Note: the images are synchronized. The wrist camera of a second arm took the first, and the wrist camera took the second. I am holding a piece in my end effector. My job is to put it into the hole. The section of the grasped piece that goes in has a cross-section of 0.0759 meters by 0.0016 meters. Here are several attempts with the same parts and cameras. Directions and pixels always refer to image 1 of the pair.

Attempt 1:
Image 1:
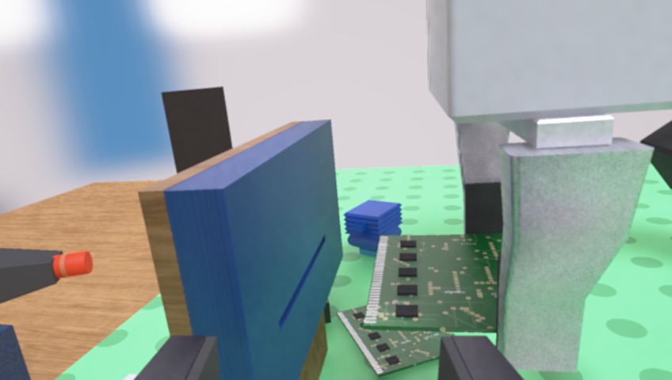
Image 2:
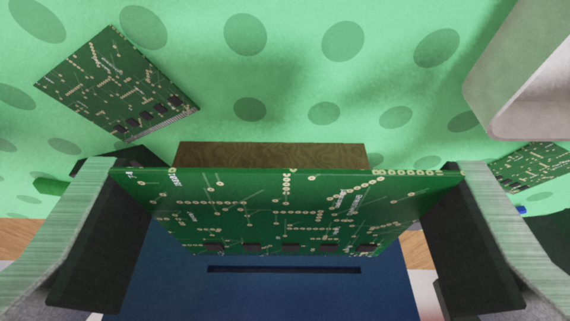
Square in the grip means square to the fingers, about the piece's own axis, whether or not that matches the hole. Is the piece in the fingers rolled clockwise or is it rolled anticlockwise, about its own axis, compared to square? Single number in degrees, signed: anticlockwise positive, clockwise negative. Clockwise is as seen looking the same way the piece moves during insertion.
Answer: 0

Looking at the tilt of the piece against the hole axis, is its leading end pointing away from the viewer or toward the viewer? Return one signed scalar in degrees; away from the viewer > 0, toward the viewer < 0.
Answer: 0

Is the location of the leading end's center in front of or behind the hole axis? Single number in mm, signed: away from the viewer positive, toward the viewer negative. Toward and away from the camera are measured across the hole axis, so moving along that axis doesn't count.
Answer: 0.0

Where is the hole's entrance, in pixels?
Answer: (306,272)

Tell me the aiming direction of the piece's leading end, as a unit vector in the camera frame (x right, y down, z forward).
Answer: [-0.98, 0.04, 0.20]

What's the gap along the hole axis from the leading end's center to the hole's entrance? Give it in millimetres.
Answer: 27.3 mm

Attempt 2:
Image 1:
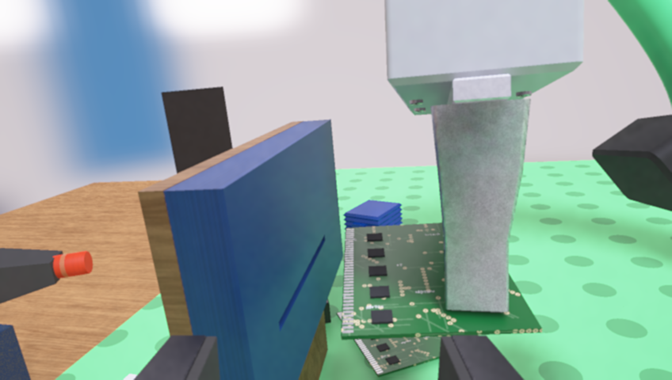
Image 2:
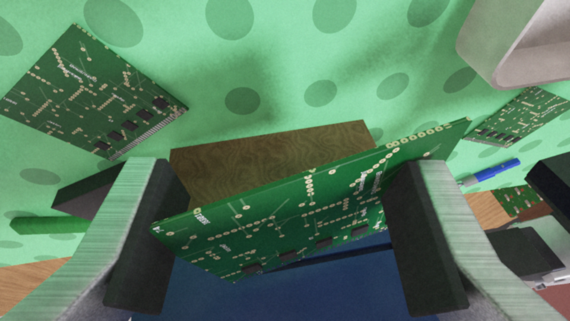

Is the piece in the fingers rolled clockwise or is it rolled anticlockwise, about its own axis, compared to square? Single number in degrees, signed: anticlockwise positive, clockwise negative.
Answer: +17

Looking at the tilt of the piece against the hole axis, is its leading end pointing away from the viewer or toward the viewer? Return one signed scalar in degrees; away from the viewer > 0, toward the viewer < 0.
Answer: -6

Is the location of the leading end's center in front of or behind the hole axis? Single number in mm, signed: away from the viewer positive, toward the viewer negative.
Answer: -0.7

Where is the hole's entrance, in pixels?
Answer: (306,272)

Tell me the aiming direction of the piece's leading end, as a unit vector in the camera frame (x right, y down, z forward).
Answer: [-0.99, 0.07, 0.09]

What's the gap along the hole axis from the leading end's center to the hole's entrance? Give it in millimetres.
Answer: 15.5 mm

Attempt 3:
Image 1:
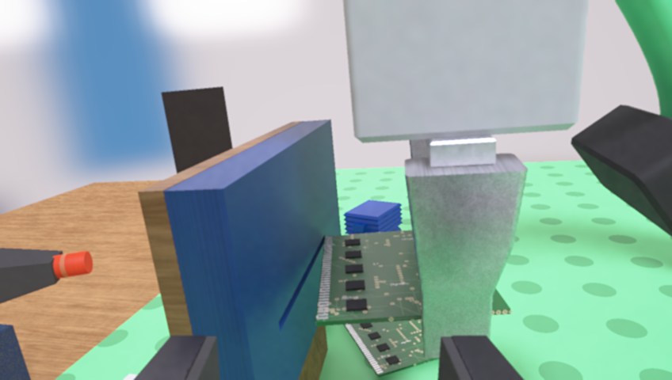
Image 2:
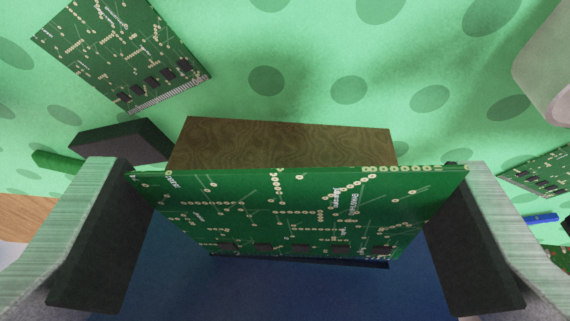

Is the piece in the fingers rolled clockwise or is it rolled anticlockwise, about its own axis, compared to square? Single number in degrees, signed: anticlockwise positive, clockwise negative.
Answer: -4

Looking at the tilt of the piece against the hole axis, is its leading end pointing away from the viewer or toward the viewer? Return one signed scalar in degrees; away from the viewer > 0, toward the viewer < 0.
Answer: -8

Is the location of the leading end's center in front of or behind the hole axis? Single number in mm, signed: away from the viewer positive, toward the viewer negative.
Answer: +0.1

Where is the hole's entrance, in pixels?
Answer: (306,272)

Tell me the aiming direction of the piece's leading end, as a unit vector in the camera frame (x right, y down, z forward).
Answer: [-1.00, 0.08, 0.05]

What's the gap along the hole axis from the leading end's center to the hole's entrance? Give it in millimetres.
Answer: 6.0 mm
